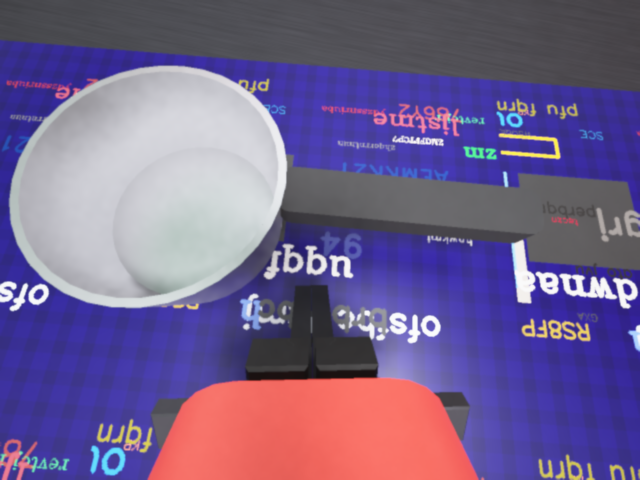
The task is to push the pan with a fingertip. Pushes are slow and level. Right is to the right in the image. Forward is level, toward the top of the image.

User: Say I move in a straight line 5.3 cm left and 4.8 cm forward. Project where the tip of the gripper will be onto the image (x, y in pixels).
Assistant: (209, 208)

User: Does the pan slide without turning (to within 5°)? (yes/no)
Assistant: yes

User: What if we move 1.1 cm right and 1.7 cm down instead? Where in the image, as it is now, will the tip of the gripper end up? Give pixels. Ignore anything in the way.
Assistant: (332, 306)

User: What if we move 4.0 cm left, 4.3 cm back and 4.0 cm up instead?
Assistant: (180, 429)

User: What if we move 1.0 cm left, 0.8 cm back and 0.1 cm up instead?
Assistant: (289, 319)

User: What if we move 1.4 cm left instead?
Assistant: (281, 302)
